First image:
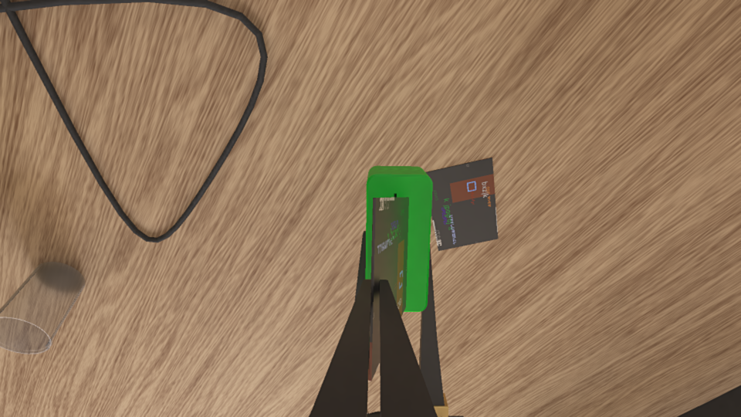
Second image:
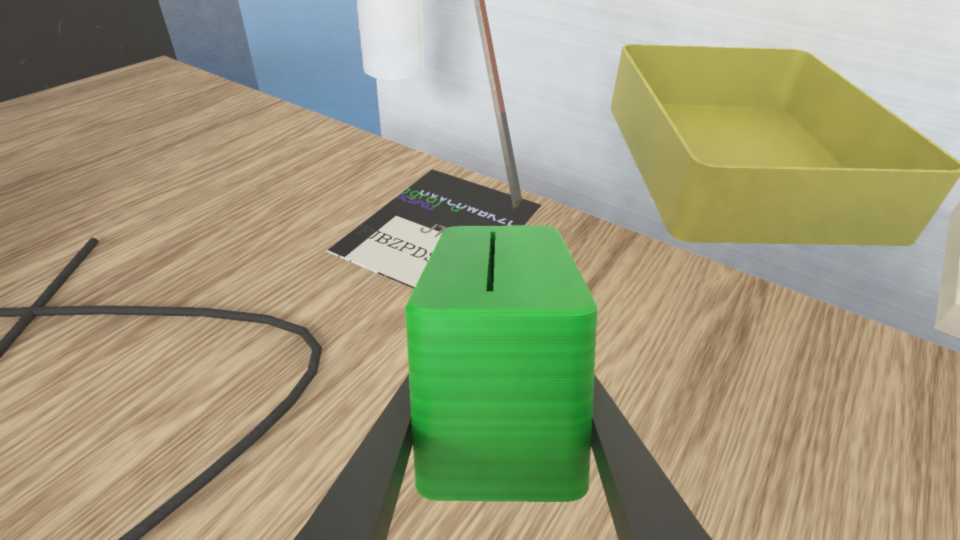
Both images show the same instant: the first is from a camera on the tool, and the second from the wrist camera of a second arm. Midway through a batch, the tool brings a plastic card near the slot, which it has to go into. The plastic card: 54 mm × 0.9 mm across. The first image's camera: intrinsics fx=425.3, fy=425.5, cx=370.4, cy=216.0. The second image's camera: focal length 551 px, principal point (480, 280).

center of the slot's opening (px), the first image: (394, 245)
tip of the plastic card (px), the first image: (406, 252)
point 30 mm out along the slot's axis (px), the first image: (396, 265)
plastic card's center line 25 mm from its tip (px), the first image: (399, 259)
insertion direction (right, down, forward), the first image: [0.02, -0.23, 0.97]
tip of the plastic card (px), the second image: (516, 205)
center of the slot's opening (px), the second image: (491, 255)
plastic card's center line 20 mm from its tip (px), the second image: (499, 115)
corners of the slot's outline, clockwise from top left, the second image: (490, 232), (495, 232), (493, 290), (486, 290)
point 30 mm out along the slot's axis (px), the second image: (490, 118)
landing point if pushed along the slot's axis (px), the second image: (516, 255)
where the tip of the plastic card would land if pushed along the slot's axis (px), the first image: (405, 245)

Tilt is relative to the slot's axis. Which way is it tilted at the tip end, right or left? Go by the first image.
right

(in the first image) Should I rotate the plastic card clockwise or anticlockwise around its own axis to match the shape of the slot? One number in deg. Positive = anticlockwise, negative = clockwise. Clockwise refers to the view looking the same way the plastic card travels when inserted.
0

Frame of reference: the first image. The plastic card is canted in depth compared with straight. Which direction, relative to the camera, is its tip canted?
Away from the camera
